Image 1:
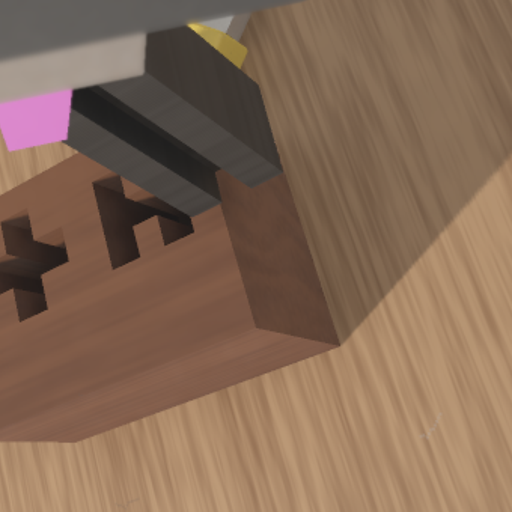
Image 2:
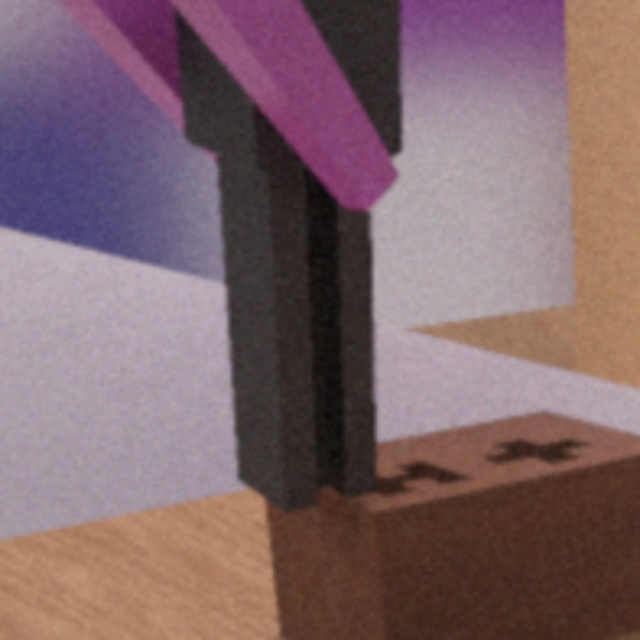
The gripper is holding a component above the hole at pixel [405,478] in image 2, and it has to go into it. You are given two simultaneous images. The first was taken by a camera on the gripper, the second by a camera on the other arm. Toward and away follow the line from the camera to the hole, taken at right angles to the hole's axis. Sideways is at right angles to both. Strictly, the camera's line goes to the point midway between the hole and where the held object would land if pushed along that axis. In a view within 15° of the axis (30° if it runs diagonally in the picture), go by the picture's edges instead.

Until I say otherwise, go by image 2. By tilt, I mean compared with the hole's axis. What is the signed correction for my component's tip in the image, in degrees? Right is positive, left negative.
3.3°
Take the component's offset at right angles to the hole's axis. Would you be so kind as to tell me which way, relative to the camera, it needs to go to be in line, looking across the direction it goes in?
Away from the camera
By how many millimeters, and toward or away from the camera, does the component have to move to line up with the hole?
10.1 mm away from the camera.
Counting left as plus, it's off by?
17.4 mm
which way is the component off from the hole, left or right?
left
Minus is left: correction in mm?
17.4 mm
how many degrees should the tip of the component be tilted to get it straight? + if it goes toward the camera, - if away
+7.1°
